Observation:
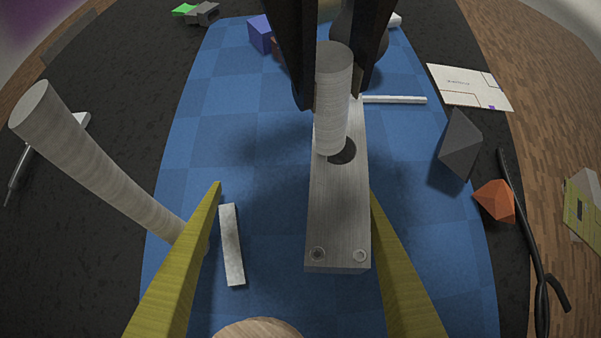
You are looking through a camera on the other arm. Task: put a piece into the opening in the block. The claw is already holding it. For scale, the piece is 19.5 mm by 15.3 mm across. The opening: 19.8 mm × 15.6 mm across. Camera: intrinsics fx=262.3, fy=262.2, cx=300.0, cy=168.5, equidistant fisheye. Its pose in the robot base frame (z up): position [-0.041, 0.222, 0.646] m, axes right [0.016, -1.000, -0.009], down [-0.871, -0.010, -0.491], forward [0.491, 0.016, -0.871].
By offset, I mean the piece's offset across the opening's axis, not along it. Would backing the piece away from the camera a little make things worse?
Yes
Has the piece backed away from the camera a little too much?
Yes
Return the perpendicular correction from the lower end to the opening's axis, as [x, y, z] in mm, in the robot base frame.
[-3.8, -5.6, 0.0]
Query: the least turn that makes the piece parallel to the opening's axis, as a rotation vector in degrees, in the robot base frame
[5, 3, 0]
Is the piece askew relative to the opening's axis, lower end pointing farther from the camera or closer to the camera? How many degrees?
4° farther
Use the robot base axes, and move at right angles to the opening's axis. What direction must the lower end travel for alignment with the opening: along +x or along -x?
-x
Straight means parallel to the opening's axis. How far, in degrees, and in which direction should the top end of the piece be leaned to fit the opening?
4° to the right
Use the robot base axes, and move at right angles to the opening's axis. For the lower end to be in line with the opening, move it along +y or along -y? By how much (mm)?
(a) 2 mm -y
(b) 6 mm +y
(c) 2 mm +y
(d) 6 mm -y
d
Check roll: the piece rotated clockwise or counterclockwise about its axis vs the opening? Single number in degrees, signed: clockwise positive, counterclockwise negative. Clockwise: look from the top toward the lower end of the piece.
2
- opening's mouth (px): (337, 148)
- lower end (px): (327, 140)
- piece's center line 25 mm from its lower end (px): (327, 111)
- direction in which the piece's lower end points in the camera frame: [0.09, 0.44, 0.89]
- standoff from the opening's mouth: 2 mm
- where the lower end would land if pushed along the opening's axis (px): (327, 142)
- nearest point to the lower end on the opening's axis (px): (338, 146)
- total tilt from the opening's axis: 6°
